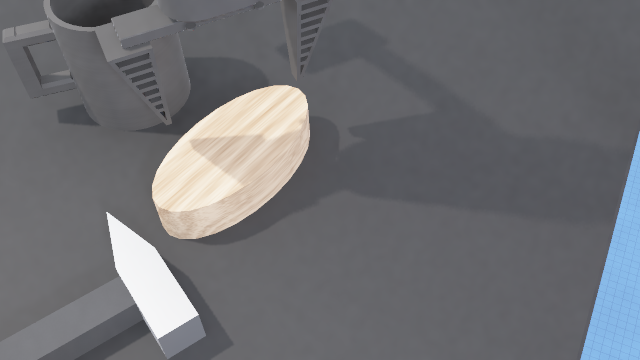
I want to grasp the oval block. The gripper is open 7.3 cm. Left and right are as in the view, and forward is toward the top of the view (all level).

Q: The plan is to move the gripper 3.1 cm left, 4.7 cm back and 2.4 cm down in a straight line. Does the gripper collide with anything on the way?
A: Yes
